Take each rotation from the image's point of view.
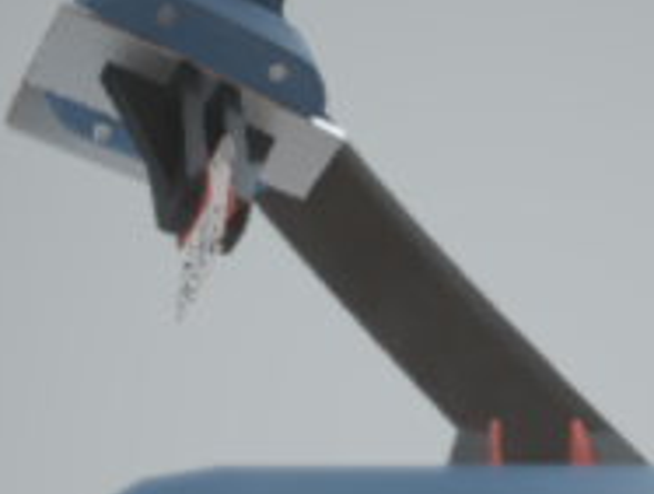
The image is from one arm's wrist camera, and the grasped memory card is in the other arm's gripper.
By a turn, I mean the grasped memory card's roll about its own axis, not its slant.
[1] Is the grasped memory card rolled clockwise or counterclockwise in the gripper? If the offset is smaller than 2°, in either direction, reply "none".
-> counterclockwise
